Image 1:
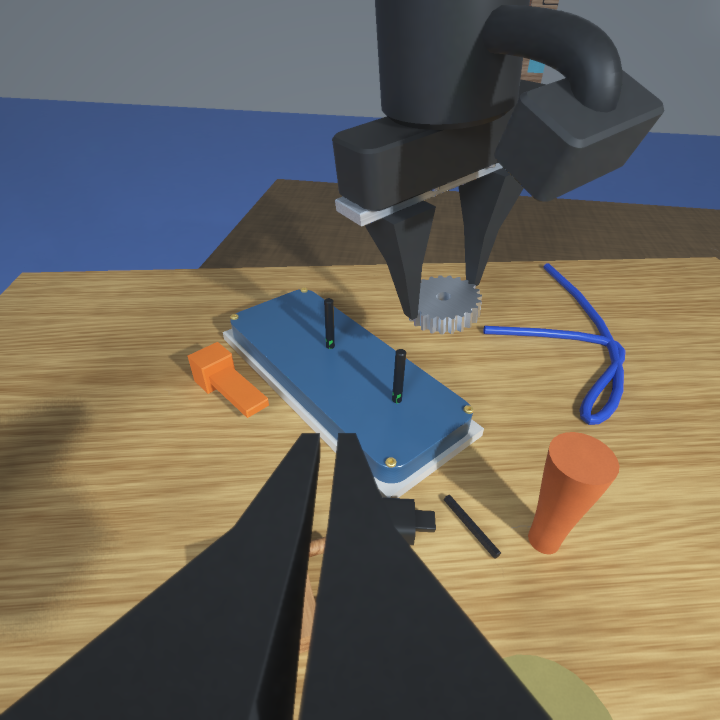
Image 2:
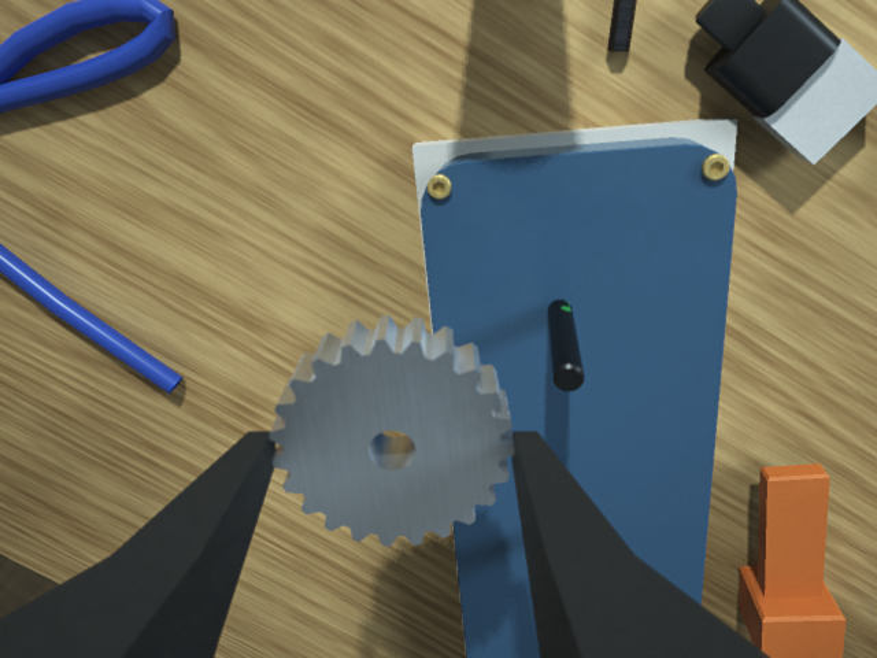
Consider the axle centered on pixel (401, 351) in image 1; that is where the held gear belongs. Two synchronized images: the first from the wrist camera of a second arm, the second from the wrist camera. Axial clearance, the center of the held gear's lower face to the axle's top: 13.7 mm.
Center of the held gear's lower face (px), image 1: (443, 310)
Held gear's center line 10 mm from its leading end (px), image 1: (443, 297)
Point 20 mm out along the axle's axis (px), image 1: (403, 322)
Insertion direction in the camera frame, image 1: [-0.02, 0.78, 0.63]
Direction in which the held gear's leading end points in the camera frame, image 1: [0.09, 0.73, 0.68]
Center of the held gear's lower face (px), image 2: (395, 418)
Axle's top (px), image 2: (568, 379)
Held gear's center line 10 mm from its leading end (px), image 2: (392, 449)
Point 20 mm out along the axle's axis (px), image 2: (576, 433)
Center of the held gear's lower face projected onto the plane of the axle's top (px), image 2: (408, 384)
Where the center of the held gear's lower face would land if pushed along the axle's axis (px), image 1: (440, 330)
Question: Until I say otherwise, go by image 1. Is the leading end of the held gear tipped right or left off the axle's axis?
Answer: Right
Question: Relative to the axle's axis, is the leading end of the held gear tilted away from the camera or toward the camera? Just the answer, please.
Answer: Away
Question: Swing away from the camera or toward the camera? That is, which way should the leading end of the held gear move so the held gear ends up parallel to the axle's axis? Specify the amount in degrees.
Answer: 5.0 deg toward
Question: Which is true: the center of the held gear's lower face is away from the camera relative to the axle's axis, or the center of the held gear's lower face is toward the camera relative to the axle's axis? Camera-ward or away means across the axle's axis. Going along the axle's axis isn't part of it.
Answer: Away
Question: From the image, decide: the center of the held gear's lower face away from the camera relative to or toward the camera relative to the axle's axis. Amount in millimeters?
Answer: 25.1 mm away
